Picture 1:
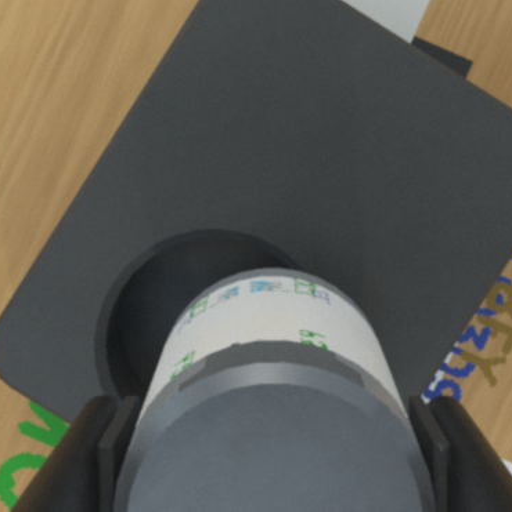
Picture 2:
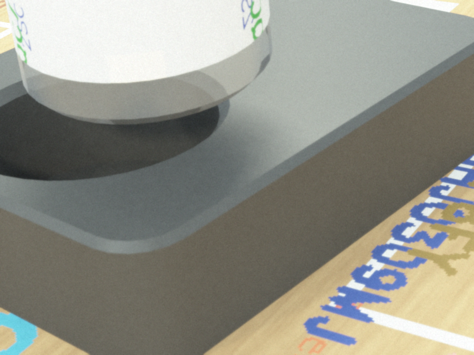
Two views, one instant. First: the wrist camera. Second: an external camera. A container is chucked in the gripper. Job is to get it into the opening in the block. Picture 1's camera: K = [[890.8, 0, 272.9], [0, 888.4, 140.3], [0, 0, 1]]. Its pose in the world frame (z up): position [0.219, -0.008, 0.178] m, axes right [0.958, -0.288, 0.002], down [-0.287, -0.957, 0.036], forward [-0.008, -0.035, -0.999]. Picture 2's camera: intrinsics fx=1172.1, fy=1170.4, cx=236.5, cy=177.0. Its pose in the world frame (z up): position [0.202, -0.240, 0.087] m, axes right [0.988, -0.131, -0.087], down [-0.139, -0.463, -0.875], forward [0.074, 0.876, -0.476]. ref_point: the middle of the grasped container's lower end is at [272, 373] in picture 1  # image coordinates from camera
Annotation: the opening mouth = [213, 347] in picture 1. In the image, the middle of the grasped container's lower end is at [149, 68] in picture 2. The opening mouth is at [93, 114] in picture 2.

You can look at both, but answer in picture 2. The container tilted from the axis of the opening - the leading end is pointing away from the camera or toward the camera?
away
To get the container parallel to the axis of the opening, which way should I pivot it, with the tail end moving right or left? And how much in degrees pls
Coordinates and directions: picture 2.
1° right
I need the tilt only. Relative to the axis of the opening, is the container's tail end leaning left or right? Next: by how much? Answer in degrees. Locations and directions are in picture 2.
1° left
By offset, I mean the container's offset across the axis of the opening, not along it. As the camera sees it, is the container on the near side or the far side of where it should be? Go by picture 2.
the near side
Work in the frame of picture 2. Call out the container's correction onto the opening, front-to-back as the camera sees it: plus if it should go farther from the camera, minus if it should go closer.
+5.9 mm
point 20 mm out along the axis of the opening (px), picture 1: [206, 377]
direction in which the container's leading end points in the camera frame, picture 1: [-0.01, -0.09, 1.00]
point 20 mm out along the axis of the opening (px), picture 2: [76, 7]
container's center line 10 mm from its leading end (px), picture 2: [140, 14]
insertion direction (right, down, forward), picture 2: [0.09, 0.88, 0.48]
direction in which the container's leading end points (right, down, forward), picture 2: [0.09, 0.85, 0.52]
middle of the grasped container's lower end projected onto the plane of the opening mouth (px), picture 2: [155, 120]
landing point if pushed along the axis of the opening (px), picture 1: [272, 359]
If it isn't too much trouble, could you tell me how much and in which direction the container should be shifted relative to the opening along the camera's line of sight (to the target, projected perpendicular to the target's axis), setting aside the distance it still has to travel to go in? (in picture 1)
1.1 mm toward the camera
